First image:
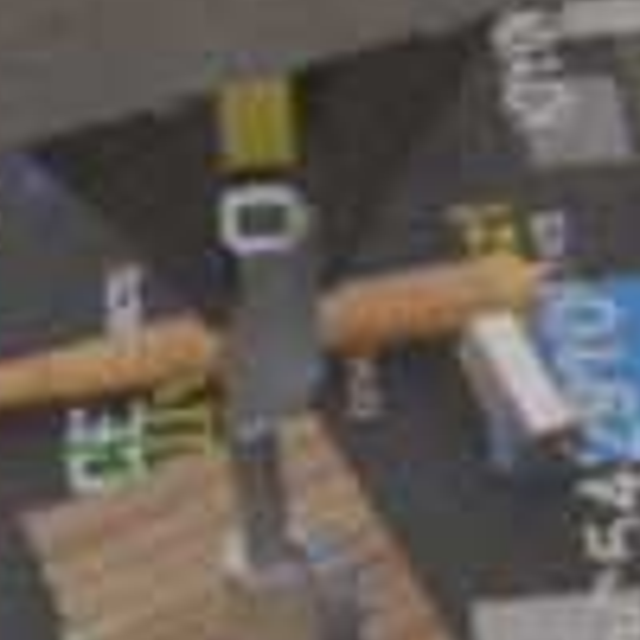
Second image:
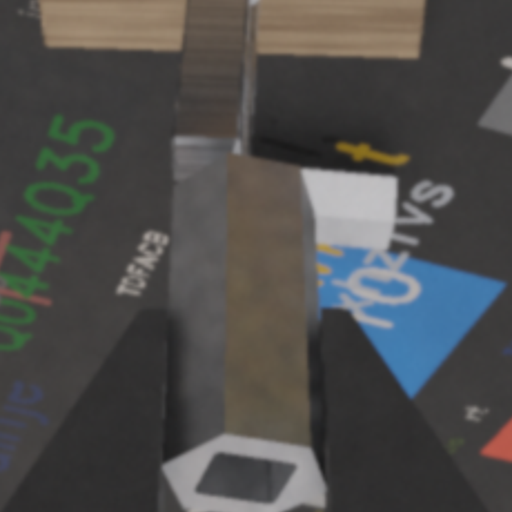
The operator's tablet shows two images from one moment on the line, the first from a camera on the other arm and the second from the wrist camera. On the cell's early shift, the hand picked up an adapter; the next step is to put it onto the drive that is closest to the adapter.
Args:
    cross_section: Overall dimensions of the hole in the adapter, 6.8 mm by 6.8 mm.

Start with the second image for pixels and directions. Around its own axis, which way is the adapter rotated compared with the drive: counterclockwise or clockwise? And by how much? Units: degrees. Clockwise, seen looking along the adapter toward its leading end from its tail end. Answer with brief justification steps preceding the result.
Across its leading end, its midline runs from (178, 184) to (310, 210)
Matched to the drive, that would run from (175, 197) to (314, 197)
So it's rolled about 17° clockwise
=> Clockwise, 17°

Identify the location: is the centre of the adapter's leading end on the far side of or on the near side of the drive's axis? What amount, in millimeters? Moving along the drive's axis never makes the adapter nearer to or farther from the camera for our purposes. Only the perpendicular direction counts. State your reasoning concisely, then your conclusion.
The second image: leading end at (245, 197), drive at (205, 164)
The first image: leading end at (271, 383), drive at (247, 413)
Let g be the gap along the axis, d the offset away from the second image's camera, and s the offset to the right in the second image
s ≈ 3.9 mm
In the second image it looks 2.7 mm out along the axis: 0.75 g + 0.66 d - 0.01 s = 2.7
In the first image it looks 3.6 mm out along the axis: 0.7 g - 0.7 d + 0.16 s = 3.6
Solving: g = 3.9 mm, d = -0.3 mm
=> Near side, 0.3 mm

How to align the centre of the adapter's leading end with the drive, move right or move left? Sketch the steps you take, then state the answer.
Leading end at (245, 197), drive at (205, 164)
Gap along the axis ≈ 4.0 mm
Pushed straight on, it lands at (247, 165)
Its miss has a component of 41.2 px right
Scale that way ≈ 10.67 px/mm
Offset = 41.2 / 10.67 = 3.9 mm
=> Left

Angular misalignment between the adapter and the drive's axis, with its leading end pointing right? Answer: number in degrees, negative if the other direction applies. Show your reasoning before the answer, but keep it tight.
Leading end at (245, 197)
20 mm back along its center line: (245, 385)
If it were straight, that would be at (234, 384)
The difference has a component of 11.1 px right
At about 12.18 px/mm, that's 11.1 / 12.18 = 0.9 mm
Its tail end leans asin(0.9 / 20) = 3° that way, so its leading end points left
=> -3
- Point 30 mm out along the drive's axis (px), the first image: (224, 247)
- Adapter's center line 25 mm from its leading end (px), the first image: (262, 240)
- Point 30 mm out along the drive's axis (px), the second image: (181, 448)
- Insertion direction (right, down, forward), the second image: [0.05, -0.72, 0.70]
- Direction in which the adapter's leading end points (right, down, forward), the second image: [0.00, -0.72, 0.70]
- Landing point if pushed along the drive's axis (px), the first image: (274, 403)

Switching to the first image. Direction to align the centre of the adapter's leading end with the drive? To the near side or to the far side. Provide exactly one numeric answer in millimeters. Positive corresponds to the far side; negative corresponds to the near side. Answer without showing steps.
-1.2
